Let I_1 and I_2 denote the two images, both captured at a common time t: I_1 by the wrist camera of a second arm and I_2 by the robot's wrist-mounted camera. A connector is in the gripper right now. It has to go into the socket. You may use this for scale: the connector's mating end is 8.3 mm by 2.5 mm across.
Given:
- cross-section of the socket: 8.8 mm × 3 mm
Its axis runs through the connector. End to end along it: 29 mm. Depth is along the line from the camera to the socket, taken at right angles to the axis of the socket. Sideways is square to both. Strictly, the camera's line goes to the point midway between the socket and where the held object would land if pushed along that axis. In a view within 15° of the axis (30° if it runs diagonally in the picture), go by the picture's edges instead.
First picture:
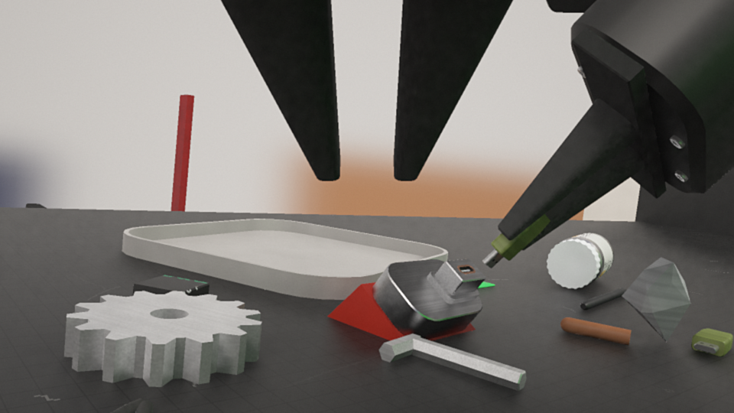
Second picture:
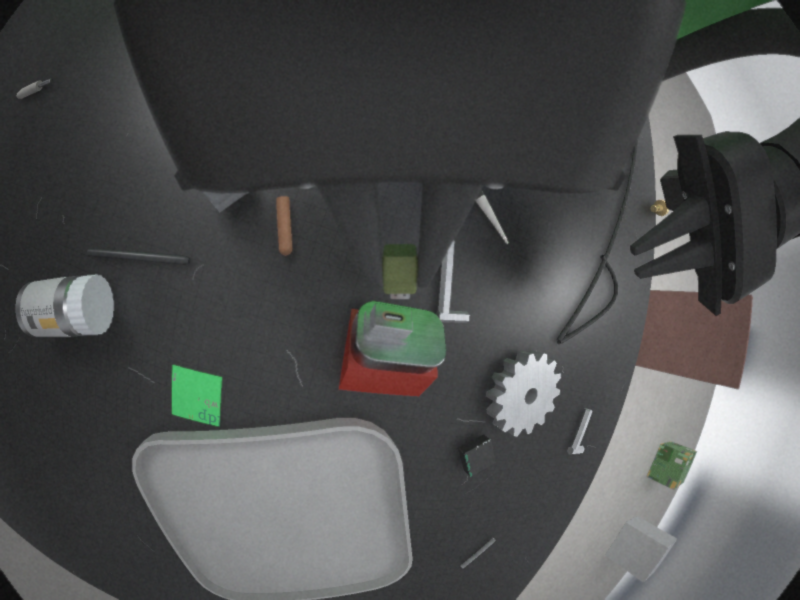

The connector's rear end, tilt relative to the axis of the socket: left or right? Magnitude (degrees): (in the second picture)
left, 18 degrees

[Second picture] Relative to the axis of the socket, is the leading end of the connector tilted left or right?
right

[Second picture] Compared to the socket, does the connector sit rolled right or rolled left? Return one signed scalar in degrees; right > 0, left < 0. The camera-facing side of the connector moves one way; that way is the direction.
-1

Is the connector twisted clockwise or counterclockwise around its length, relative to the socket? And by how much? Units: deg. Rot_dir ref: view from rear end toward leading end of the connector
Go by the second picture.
clockwise, 1 degree

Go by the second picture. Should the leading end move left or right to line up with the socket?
right

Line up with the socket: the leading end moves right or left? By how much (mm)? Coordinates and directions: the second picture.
right, 2.8 mm

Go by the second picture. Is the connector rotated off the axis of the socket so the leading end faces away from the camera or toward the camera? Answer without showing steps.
away

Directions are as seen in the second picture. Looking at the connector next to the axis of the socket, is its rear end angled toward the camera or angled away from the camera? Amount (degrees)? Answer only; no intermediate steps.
toward, 11 degrees

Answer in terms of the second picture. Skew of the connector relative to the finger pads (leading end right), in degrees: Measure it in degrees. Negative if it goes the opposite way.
0

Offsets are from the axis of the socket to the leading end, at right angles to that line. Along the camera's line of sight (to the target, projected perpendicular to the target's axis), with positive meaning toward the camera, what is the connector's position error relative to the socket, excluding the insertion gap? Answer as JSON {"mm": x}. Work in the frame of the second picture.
{"mm": -4.6}

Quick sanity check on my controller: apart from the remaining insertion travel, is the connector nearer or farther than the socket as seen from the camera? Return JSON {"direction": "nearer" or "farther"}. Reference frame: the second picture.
{"direction": "farther"}
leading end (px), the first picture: [486, 264]
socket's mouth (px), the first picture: [466, 269]
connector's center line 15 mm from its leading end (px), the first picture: [515, 238]
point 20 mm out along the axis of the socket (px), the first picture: [495, 232]
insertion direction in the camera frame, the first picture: [-0.49, 0.75, 0.45]
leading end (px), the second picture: [400, 297]
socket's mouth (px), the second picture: [394, 316]
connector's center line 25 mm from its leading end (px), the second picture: [400, 258]
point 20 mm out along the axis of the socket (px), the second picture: [411, 292]
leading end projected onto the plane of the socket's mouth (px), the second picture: [393, 306]
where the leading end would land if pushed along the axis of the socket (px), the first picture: [475, 278]

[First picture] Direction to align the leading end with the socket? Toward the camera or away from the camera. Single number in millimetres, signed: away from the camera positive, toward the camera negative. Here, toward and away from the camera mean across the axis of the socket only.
1.9

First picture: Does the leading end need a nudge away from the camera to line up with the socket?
yes
